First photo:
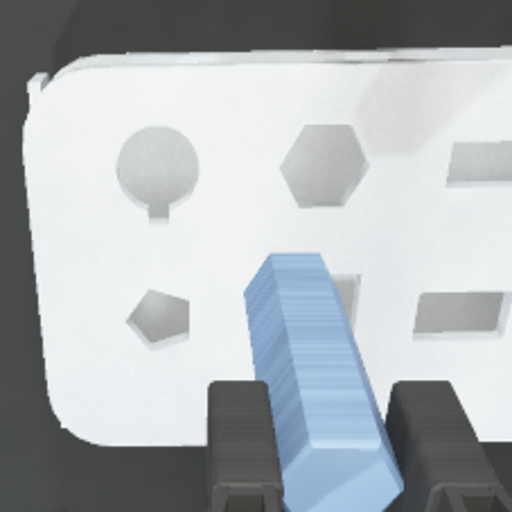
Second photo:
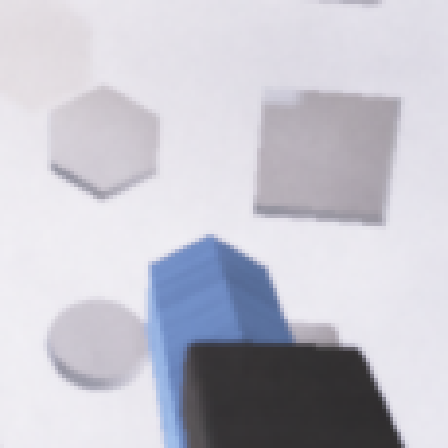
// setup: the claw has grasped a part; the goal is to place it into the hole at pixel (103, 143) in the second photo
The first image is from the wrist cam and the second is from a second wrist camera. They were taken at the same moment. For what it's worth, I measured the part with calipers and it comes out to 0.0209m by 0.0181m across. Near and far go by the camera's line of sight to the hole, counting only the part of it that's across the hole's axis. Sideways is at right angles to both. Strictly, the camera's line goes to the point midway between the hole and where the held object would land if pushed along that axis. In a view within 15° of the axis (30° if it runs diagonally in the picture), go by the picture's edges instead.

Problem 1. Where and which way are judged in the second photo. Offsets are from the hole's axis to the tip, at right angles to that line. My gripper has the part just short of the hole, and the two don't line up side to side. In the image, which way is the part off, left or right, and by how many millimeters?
Right, 17.8 mm

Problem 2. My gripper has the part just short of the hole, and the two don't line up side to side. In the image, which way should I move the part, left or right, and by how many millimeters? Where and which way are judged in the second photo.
Left, 17.8 mm

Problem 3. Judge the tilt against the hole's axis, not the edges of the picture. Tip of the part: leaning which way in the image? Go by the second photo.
Left

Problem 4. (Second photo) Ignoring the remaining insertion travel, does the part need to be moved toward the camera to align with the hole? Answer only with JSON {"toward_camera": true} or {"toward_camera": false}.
{"toward_camera": true}

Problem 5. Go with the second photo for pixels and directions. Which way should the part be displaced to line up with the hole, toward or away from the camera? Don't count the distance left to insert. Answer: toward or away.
toward
